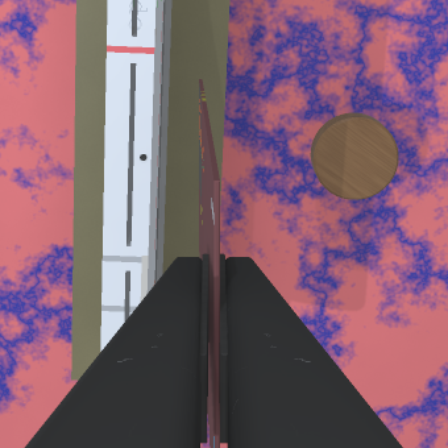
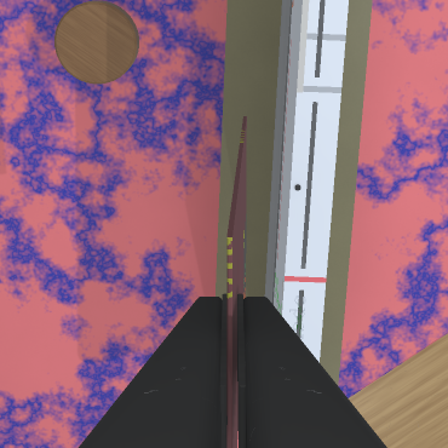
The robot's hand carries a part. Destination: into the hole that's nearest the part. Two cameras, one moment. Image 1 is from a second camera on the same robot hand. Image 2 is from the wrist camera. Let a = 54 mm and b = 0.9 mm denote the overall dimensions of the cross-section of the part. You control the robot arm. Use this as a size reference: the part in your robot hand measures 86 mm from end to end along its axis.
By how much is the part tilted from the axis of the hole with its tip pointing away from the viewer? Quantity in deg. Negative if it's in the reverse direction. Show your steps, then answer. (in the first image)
Tip at [200, 180]
50 mm back along its center line: [207, 257]
If it were straight, that would be at [196, 257]
The difference has a component of 2.3 px toward the viewer
At about 4.81 px/mm, that's 2.3 / 4.81 = 0.5 mm
Its tail end leans asin(0.5 / 50) = 1° that way, so its tip points away from the viewer
Answer: 1
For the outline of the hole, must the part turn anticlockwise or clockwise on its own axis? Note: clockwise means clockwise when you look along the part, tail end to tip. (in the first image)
Clockwise
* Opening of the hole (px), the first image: [131, 156]
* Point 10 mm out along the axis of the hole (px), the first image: [127, 166]
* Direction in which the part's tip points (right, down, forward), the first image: [-0.05, -0.17, 0.99]
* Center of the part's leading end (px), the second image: [244, 208]
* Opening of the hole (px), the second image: [309, 187]
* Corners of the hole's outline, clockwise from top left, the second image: [312, 104], [317, 104], [305, 266], [301, 266]
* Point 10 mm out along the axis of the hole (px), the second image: [312, 198]
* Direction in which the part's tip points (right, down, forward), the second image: [0.05, -0.24, 0.97]
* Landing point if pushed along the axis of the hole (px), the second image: [243, 185]
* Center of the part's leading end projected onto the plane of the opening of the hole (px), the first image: [201, 158]
